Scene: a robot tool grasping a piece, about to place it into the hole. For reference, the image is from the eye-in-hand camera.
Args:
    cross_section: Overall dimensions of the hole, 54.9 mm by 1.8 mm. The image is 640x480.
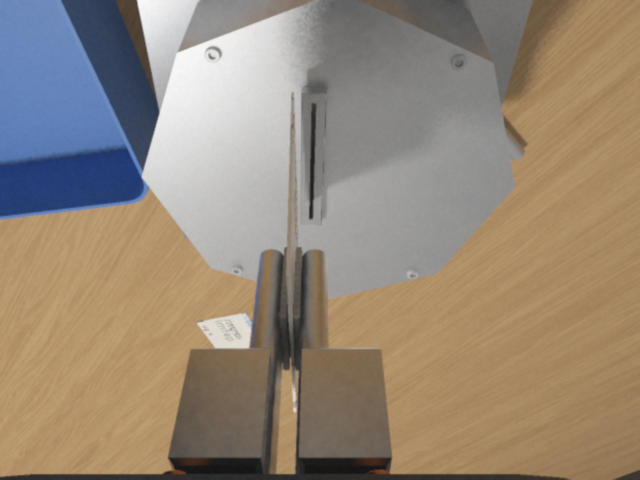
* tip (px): (295, 160)
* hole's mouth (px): (312, 166)
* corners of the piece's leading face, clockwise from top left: (291, 95), (294, 95), (298, 215), (295, 215)
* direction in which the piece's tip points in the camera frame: [-0.03, -0.66, 0.75]
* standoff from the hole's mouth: 0.70 cm
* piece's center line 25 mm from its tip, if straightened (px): (292, 206)
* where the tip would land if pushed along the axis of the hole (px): (295, 149)
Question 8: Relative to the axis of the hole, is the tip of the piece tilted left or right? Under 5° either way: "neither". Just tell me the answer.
neither
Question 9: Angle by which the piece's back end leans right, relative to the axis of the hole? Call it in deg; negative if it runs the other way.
2
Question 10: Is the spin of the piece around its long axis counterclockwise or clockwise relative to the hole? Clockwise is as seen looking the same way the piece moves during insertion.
counterclockwise
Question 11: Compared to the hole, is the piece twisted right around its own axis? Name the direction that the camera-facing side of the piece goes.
no
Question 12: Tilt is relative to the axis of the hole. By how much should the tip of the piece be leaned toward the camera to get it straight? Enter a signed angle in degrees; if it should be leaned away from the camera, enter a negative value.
4°
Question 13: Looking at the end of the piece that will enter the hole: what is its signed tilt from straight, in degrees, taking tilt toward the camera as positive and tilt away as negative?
-4°
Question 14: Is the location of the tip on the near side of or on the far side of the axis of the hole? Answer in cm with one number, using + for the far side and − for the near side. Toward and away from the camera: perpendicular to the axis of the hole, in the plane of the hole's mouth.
-0.77
